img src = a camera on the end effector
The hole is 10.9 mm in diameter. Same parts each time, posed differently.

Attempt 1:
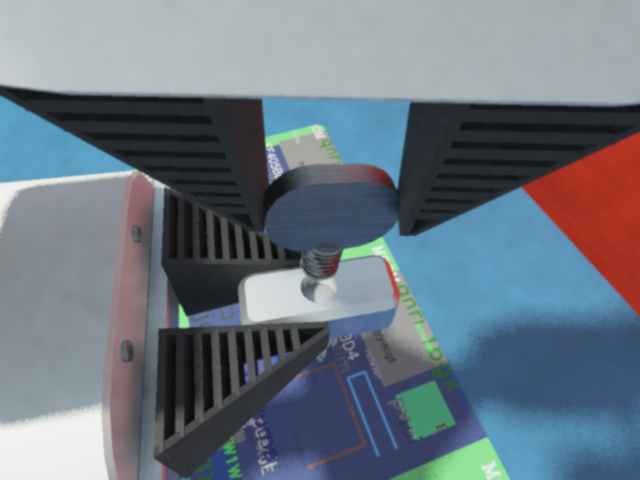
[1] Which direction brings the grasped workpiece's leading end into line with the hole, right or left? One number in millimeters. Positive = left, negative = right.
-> 0.1

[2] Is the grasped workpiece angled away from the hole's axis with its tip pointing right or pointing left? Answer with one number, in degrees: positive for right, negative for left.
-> -8.4
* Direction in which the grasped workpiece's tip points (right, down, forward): [-0.14, 0.64, 0.75]

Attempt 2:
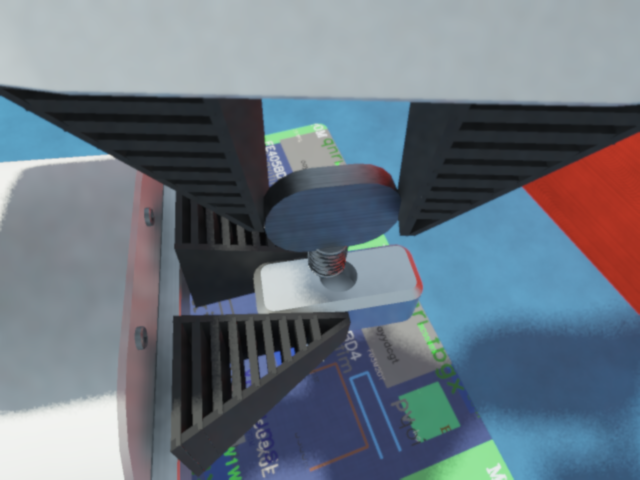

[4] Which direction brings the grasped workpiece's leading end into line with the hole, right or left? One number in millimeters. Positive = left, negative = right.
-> -3.4

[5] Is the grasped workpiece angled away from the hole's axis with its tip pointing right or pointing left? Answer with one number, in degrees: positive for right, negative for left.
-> -1.8
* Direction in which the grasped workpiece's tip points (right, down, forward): [-0.05, 0.60, 0.80]

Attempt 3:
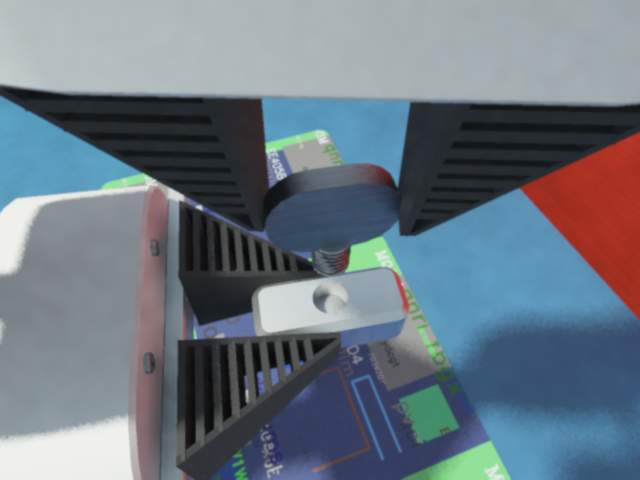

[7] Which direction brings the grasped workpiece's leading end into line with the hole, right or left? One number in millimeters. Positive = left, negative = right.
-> -0.2

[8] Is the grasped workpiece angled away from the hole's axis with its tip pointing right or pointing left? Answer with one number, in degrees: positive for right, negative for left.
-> 0.0
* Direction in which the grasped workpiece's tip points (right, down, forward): [0.00, 0.58, 0.81]

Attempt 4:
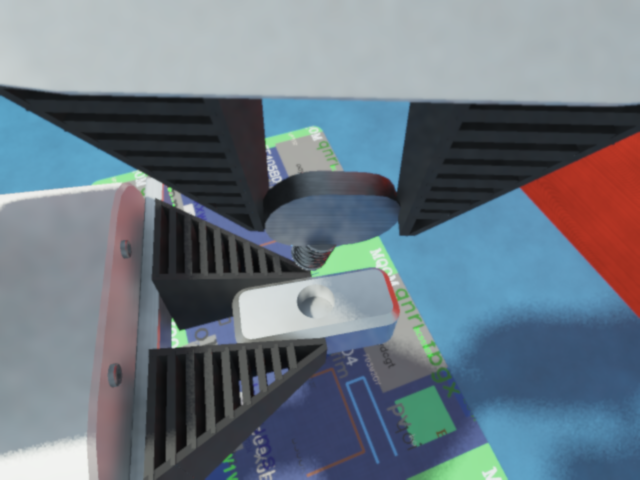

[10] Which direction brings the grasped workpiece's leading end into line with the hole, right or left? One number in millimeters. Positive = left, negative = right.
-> -1.3

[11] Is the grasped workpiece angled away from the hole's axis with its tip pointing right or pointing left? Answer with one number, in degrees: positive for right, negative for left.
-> -15.5
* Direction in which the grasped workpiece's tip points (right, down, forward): [-0.27, 0.48, 0.83]

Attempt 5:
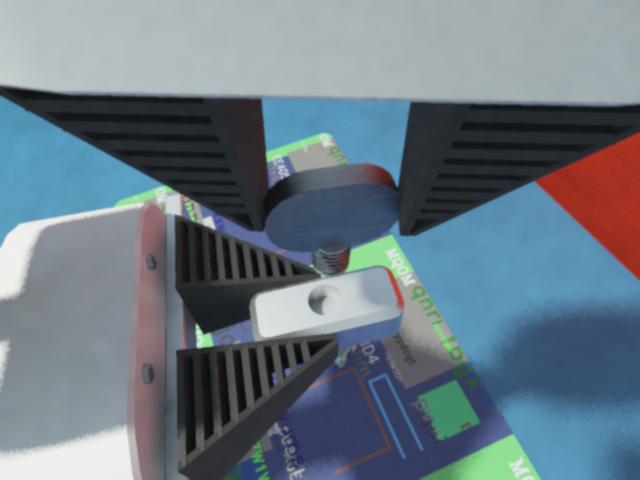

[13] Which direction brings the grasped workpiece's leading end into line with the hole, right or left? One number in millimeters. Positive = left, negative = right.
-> 2.8

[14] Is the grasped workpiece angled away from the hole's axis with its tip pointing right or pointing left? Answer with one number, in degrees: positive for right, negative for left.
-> -4.3
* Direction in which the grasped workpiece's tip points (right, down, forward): [0.00, 0.58, 0.81]

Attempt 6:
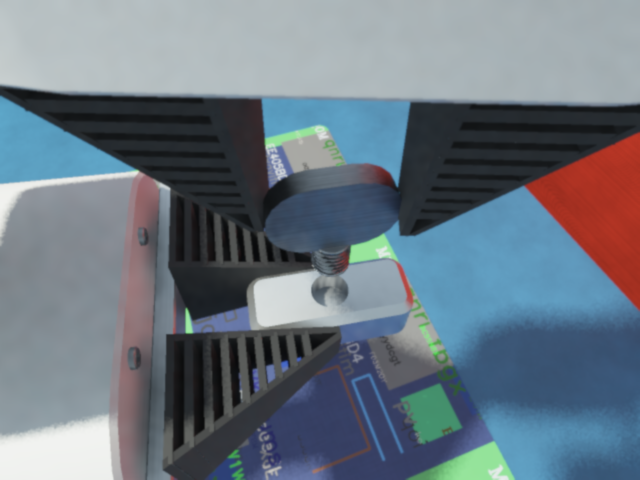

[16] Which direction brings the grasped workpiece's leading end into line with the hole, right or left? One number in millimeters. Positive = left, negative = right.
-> 0.0

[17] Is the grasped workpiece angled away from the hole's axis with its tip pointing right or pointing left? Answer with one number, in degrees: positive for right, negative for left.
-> 0.0
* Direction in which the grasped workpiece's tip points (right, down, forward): [0.00, 0.58, 0.81]

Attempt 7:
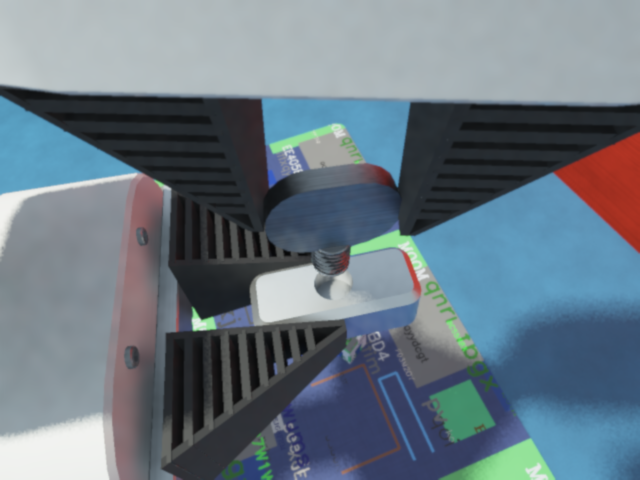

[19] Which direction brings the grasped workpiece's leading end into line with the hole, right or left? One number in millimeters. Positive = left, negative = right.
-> 0.0

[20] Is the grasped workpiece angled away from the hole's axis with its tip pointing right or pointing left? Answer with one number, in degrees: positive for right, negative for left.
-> -4.9
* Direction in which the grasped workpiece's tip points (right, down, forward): [0.00, 0.58, 0.81]

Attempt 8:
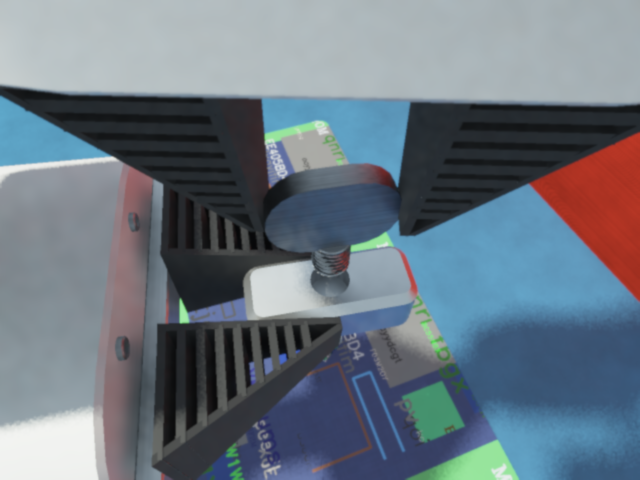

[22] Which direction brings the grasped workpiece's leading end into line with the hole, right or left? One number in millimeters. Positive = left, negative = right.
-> 0.0

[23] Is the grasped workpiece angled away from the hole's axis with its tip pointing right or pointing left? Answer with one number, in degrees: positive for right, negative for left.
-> 0.0
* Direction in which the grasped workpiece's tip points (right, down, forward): [0.00, 0.58, 0.81]
